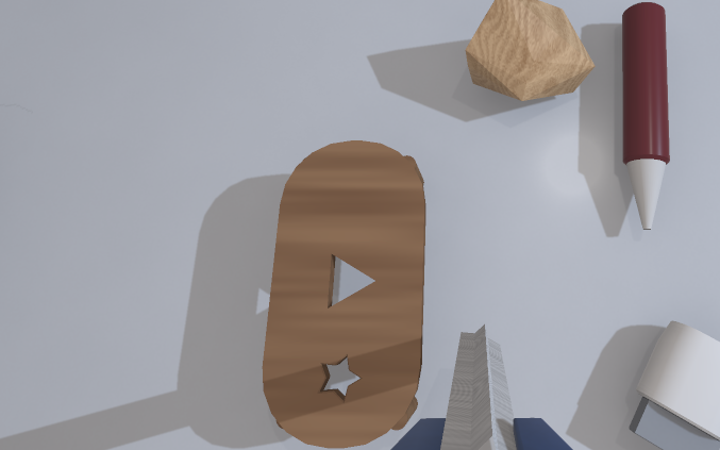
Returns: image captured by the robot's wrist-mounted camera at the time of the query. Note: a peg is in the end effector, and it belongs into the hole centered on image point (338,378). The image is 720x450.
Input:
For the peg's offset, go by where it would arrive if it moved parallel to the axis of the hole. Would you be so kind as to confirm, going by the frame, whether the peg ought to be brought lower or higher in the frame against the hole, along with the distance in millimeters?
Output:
Lower, 7.5 mm

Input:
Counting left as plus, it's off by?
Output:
-32.4 mm

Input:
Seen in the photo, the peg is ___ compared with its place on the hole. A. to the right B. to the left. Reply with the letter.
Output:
A

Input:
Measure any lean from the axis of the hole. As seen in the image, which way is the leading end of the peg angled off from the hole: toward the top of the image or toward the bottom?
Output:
top

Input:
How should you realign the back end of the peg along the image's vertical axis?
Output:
Tilt it up

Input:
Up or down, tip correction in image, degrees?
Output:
Down 9°
